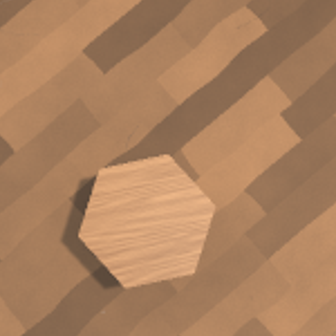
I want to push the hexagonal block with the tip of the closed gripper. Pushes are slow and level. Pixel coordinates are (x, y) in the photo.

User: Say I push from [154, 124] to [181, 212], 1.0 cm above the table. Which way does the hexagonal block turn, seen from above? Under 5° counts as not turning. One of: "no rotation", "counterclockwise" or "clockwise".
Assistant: clockwise
